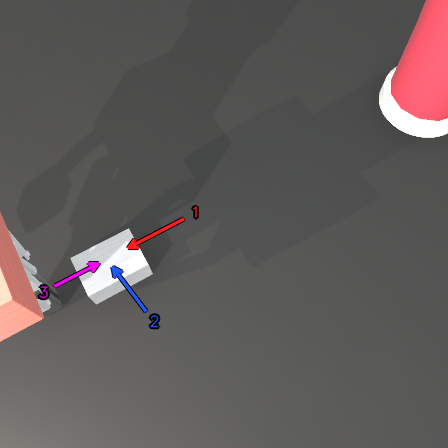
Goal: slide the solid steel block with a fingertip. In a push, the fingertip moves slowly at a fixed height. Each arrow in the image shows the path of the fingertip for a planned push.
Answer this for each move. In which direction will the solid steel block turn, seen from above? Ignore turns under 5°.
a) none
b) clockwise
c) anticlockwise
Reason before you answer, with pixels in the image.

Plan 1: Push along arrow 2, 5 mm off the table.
Center of mass: (112, 266)
Path: (145, 310) to (113, 267)
The line of the push goes through the center of mass.
That leaves almost no lever to turn it.
Answer: a
